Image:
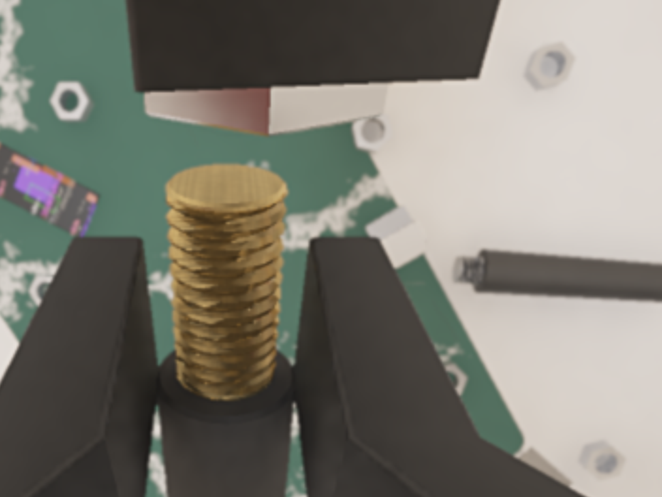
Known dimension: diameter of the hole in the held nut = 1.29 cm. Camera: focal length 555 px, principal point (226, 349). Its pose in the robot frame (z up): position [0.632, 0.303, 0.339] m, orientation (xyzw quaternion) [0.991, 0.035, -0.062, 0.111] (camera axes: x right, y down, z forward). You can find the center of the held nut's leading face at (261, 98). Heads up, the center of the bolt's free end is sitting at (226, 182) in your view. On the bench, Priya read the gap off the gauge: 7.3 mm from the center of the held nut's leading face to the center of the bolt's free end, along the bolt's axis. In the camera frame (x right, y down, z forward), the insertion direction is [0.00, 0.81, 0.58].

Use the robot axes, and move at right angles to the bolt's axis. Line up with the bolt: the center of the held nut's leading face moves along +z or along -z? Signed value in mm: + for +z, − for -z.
1
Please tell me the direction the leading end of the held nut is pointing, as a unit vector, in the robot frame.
[-0.01, -0.91, -0.42]
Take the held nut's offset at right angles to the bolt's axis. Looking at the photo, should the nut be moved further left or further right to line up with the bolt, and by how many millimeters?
Further left, 3 mm
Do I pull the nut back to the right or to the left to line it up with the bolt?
left
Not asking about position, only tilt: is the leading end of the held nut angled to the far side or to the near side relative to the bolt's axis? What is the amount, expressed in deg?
Far side, 2°
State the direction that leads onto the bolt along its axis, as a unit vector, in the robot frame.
[0.00, -0.92, -0.39]
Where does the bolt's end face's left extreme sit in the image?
(166, 181)
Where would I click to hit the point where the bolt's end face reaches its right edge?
(285, 182)
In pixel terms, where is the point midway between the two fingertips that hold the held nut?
(259, 44)
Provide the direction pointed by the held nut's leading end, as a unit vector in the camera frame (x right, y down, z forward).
[-0.01, 0.79, 0.61]
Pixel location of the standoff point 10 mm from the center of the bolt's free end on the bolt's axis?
(226, 66)
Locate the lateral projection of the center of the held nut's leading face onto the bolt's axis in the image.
(226, 100)
